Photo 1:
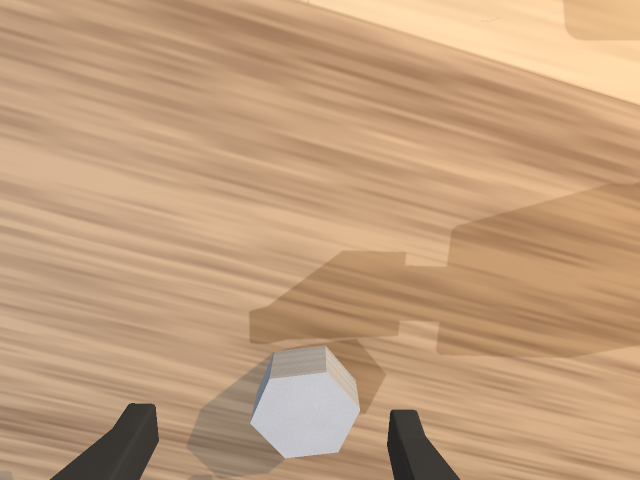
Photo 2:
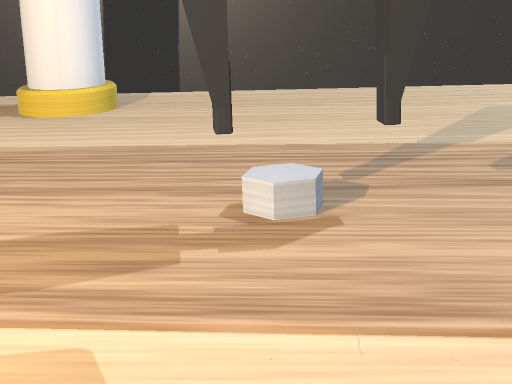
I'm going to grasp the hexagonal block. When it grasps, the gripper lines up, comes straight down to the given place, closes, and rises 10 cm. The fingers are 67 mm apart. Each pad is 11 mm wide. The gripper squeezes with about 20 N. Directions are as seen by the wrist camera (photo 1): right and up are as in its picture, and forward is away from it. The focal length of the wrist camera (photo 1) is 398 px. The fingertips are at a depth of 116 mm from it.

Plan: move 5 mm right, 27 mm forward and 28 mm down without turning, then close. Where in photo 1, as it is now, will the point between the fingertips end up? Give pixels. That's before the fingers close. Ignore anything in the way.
(296, 468)

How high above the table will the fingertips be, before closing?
24 mm

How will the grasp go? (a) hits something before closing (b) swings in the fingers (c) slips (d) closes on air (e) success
d
